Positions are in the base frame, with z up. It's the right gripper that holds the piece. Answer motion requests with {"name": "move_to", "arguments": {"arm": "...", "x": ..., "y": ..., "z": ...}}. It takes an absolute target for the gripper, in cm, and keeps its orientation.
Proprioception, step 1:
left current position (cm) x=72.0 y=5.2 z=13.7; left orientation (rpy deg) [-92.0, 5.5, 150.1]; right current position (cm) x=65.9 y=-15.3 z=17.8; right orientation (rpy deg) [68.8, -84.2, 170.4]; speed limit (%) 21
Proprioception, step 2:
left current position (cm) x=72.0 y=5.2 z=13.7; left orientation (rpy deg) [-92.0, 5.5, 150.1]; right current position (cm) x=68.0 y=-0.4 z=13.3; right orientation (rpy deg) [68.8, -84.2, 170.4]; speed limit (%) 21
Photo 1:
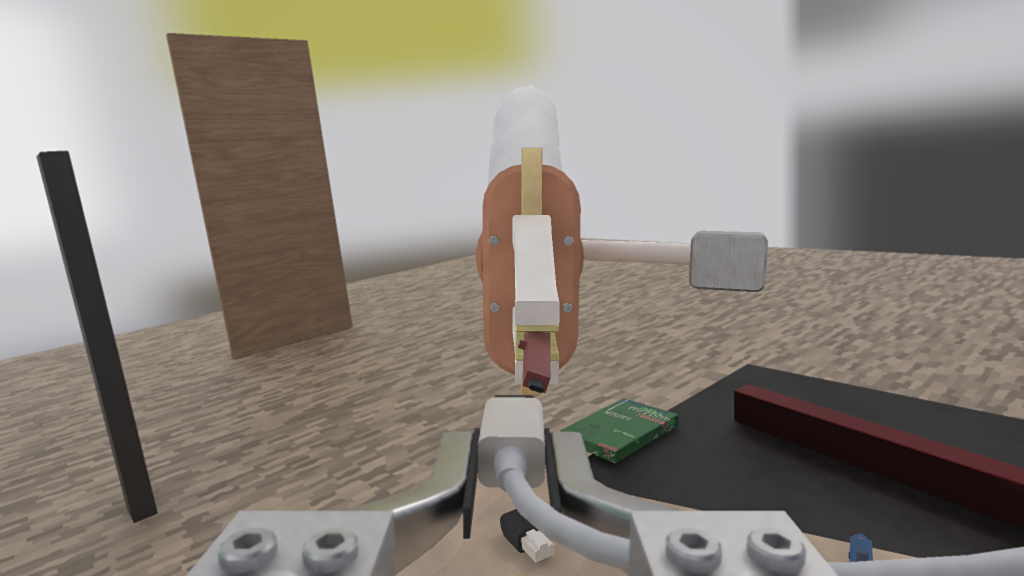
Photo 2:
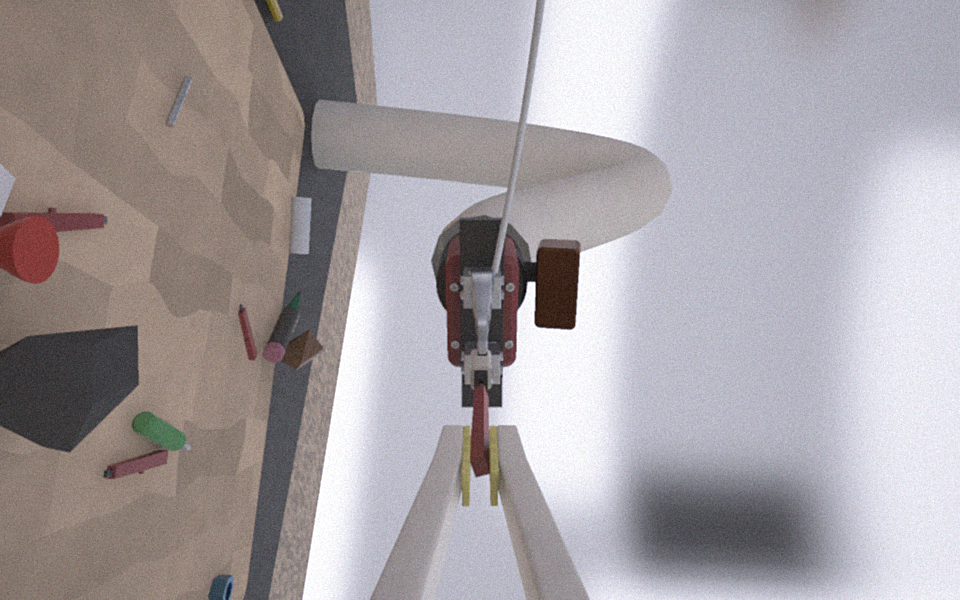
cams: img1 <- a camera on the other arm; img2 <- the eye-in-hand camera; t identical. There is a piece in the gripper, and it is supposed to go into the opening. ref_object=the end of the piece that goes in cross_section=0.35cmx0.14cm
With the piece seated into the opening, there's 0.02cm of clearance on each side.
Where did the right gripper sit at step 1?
x=65.9 y=-15.3 z=17.8
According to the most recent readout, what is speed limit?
21%
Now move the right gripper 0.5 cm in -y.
{"name": "move_to", "arguments": {"arm": "right", "x": 68.0, "y": -0.9, "z": 13.3}}
